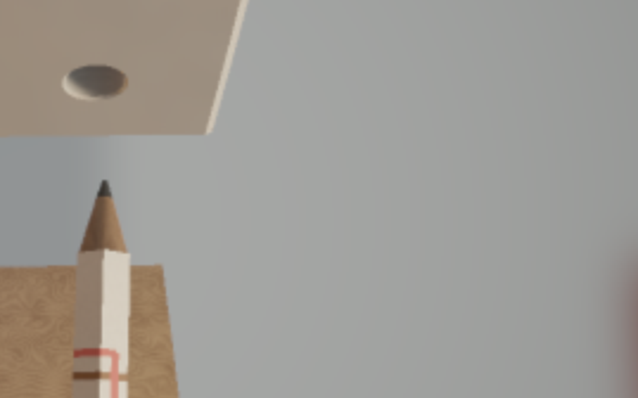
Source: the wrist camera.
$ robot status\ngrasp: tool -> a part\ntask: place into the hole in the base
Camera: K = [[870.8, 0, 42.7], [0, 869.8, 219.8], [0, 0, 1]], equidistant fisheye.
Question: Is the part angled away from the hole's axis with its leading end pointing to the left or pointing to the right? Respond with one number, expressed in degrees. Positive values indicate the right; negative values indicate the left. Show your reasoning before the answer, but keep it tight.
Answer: Leading end at (104, 180)
20 mm back along its center line: (101, 321)
If it were straight, that would be at (108, 316)
The difference has a component of 7.5 px to the left
At about 7.5 px/mm, that's 7.5 / 7.5 = 1.0 mm
Its rear end leans asin(1.0 / 20) = 3° that way, so its leading end points to the right
=> +3
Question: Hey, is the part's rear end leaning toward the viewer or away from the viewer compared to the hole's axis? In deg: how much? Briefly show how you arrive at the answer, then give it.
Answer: If it were straight, the part would be seen about 64° from end-on
It's seen about 71° from end-on
Its rear end leans 71 - 64 = 7° away from the viewer, so its leading end points toward the viewer
=> away, 7°
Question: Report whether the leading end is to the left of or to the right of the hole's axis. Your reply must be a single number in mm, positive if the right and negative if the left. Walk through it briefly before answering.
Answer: Leading end at (104, 180), hole at (95, 83)
Gap along the axis ≈ 16.4 mm
Pushed straight in, it lands at (101, 83)
Its miss has a component of 6.0 px to the right
Scale that way ≈ 6.69 px/mm
Offset = 6.0 / 6.69 = 0.9 mm
=> +0.9
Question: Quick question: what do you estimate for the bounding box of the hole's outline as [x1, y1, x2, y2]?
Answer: [65, 66, 125, 99]
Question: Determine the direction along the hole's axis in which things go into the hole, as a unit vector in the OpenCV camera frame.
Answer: [0.00, -0.91, 0.41]
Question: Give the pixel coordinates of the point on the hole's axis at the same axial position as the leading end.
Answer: (98, 180)
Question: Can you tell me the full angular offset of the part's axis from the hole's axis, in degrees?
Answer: 8°
